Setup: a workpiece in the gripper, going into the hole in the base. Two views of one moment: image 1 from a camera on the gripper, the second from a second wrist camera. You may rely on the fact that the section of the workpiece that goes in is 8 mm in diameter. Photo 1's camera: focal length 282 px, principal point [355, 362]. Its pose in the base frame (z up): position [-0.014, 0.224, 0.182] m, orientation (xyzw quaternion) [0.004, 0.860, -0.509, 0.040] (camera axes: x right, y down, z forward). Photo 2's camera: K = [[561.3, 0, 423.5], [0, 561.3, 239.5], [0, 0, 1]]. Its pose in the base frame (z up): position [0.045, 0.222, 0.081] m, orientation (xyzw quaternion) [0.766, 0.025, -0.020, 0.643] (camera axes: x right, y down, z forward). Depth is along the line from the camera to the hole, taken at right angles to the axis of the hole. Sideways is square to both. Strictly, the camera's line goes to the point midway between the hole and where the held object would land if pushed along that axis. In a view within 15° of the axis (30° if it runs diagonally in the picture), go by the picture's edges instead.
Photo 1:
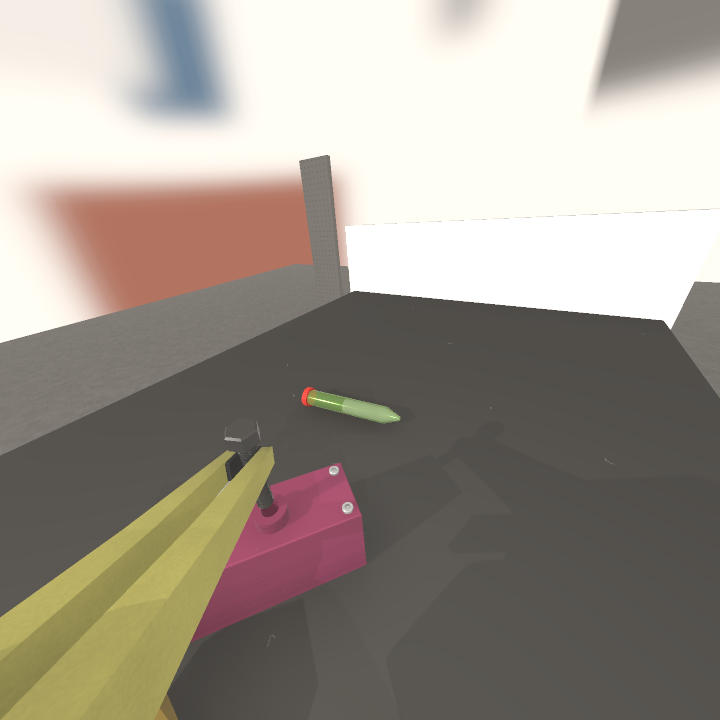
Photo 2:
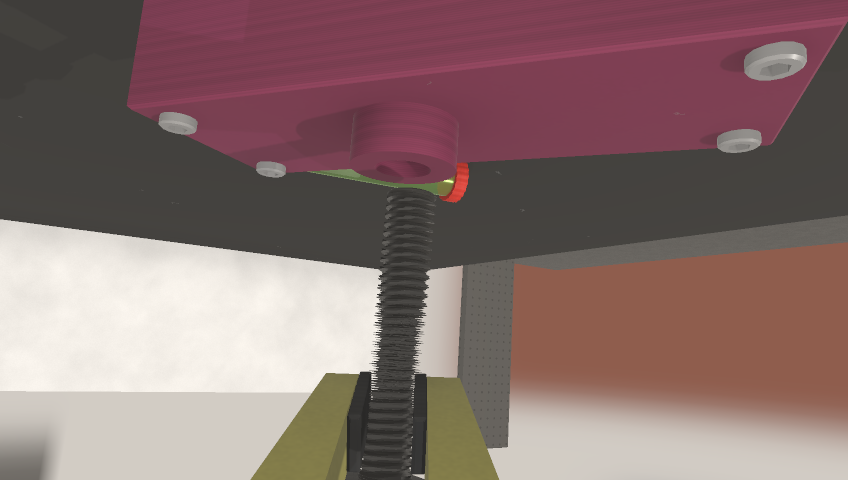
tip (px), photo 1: [265, 501]
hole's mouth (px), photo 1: [269, 508]
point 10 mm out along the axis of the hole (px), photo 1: [265, 495]
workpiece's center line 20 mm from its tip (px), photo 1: [256, 475]
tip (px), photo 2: [412, 194]
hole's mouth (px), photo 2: [402, 169]
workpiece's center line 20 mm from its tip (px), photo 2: [399, 323]
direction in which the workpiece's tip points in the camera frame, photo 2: [0.09, -0.98, 0.20]
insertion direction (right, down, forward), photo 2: [0.06, -0.98, 0.17]
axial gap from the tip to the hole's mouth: 3.7 mm
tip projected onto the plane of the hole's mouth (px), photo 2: [413, 171]
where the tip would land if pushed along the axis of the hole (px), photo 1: [267, 506]
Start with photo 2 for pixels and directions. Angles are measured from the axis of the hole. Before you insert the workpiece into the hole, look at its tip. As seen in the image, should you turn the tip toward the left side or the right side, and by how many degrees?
The left side, 2 degrees
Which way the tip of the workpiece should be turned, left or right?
It should be turned to the left.
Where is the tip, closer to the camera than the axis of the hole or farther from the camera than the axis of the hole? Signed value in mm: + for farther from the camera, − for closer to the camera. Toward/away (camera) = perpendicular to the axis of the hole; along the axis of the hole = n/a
1.0
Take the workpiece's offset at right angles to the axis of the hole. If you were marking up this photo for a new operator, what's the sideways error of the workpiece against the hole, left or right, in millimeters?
Right, 1.7 mm
